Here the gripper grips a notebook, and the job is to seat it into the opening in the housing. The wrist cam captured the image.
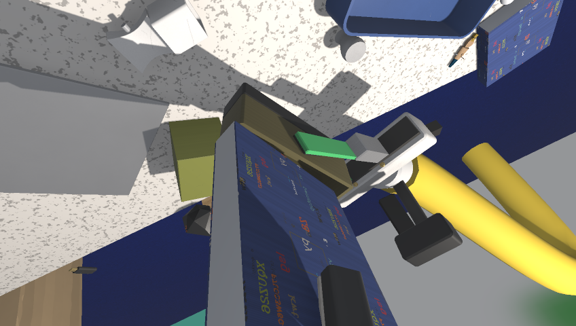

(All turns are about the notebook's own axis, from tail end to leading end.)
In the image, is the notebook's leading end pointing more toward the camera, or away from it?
Away

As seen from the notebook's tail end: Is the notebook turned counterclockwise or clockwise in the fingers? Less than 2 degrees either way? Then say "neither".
Clockwise

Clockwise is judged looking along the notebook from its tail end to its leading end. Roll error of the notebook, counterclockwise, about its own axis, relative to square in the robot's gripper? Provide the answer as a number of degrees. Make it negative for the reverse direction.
-23
